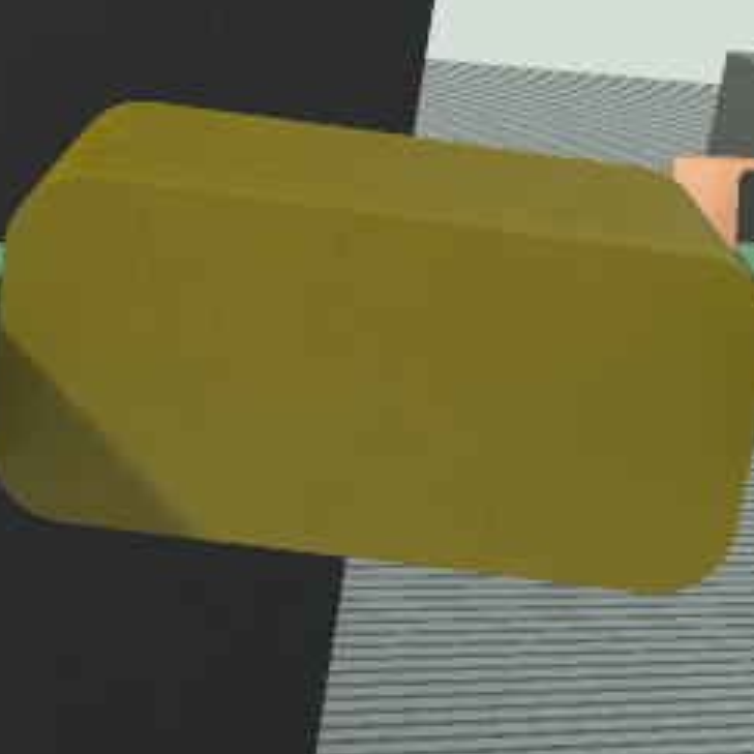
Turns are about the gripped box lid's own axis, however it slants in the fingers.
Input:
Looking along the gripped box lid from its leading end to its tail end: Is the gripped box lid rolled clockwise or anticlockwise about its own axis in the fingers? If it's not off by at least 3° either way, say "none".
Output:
anticlockwise
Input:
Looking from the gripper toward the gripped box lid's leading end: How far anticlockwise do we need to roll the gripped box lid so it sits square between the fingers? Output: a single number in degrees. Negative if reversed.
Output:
8
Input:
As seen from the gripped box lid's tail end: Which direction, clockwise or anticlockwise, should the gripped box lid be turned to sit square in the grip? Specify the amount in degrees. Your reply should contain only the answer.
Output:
anticlockwise, 8°
